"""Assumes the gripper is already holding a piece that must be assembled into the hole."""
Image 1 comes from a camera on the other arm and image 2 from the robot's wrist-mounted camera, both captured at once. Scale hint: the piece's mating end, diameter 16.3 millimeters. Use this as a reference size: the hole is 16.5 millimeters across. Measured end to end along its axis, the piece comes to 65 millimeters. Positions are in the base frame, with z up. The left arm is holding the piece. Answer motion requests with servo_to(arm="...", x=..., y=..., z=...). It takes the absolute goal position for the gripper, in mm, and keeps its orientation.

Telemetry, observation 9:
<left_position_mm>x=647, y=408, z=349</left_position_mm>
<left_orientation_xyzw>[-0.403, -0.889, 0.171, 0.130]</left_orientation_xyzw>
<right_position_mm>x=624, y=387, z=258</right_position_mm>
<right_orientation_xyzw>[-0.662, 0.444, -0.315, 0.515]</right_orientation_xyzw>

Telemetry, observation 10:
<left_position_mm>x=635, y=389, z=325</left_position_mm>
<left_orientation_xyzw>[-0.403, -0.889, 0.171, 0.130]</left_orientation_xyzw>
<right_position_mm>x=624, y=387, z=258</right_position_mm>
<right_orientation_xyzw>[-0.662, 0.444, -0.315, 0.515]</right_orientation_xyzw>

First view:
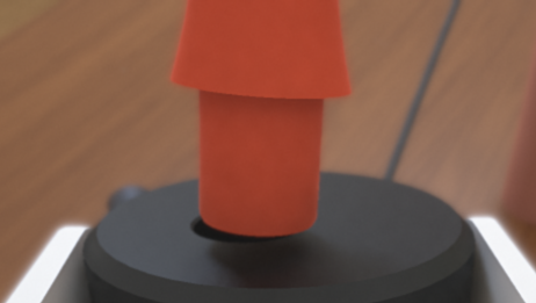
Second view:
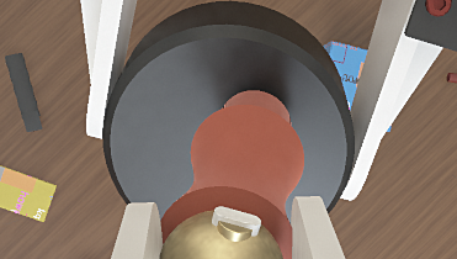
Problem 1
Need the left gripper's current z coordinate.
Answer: 325 mm
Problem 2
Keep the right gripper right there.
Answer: servo_to(arm="right", x=624, y=387, z=258)
